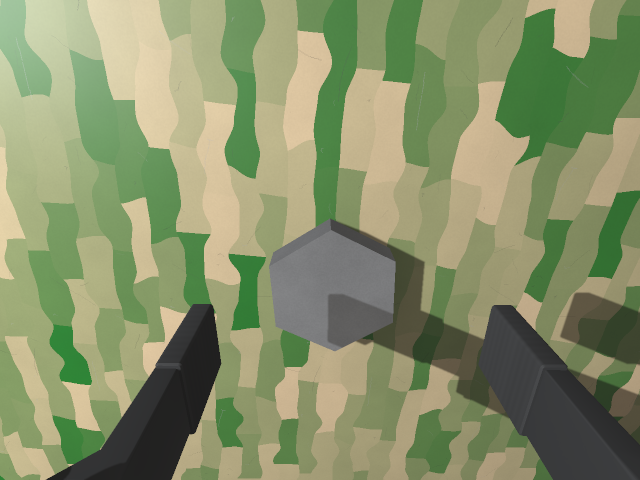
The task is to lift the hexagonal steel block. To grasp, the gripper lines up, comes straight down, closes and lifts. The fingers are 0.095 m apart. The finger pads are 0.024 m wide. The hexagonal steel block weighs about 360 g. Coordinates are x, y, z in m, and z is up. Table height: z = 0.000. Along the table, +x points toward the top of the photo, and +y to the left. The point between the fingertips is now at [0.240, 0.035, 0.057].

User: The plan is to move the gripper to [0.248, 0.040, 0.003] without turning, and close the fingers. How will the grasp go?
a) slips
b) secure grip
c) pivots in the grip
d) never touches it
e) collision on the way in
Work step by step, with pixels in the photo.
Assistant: Open fingertips: [236, 251] and [428, 252]
Their height above the table: 0.003 m
Way in: clear.
The fingers overlap it by 0.013 m from their tips.
Width at the pads: 0.058 m
Once gripped, the pads press on it head-on.
Weight: about 360 g
Center of mass: [332, 287], 0.017 m horizontally from the middle of where it's gripped
The pads can hold that.
Answer: b

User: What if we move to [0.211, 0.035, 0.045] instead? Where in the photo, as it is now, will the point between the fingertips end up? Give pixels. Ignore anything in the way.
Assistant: [346, 373]

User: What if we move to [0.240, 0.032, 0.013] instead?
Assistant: [350, 276]

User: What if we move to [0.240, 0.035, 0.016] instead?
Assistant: [343, 278]

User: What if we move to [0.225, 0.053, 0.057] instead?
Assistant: [302, 367]

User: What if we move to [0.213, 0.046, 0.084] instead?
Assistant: [321, 460]

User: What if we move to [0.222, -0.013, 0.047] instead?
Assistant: [466, 356]

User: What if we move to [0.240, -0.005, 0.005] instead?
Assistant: [424, 268]
